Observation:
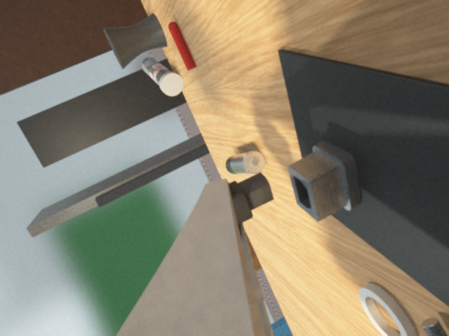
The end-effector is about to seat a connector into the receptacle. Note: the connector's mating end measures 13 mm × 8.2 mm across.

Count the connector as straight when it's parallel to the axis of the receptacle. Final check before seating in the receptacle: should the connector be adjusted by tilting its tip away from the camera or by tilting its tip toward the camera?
It should be adjusted by tilting its tip 3° away from the camera.

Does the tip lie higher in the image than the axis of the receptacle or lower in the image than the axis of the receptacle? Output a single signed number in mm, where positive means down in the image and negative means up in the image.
-9.1

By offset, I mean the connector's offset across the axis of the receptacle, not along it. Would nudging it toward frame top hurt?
Yes

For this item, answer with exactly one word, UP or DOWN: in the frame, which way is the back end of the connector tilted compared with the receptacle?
UP

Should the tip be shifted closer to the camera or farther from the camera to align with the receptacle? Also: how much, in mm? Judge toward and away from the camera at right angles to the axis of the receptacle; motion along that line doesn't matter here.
28.8 mm closer

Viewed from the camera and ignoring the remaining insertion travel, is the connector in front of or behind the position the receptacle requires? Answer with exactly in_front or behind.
behind

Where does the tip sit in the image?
(268, 187)

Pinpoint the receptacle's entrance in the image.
(302, 193)

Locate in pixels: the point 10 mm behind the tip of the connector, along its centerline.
(248, 196)

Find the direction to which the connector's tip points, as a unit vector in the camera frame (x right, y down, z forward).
[0.90, -0.42, 0.14]

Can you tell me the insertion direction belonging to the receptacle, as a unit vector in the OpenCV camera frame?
[0.87, -0.45, 0.20]

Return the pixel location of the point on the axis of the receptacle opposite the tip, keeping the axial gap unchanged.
(298, 196)

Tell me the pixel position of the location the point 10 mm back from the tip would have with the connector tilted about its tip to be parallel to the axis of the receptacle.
(249, 197)

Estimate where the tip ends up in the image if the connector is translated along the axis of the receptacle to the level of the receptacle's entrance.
(271, 185)
